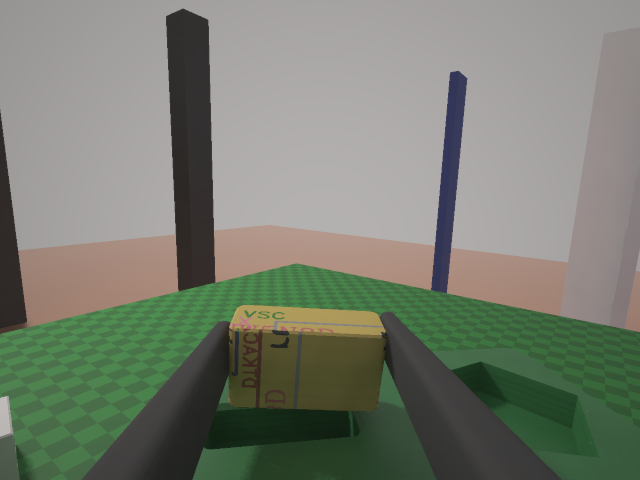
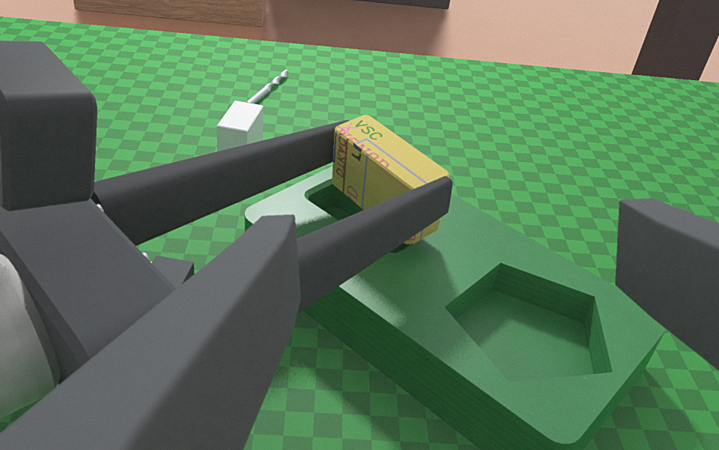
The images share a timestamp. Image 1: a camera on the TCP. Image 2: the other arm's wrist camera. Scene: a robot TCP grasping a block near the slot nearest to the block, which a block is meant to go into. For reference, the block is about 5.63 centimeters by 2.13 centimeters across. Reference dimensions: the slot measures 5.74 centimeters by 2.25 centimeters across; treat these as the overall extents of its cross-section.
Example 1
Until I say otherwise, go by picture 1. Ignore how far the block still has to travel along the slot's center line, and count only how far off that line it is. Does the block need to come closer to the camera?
Yes.
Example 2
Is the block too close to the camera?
No.
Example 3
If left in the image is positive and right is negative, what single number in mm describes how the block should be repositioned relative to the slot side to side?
+8.0 mm
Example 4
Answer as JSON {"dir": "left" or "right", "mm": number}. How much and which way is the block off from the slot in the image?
{"dir": "right", "mm": 8.0}
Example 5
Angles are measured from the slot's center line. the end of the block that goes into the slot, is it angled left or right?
left
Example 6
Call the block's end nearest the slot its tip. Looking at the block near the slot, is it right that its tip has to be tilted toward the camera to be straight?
Yes
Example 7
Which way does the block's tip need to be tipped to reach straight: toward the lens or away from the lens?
Toward the lens, by 5°.
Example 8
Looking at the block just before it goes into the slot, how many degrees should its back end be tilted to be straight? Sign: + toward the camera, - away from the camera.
-5°
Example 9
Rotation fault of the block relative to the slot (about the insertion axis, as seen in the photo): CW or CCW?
CW
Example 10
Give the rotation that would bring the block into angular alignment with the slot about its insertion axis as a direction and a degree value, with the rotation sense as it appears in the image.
anticlockwise 6 deg
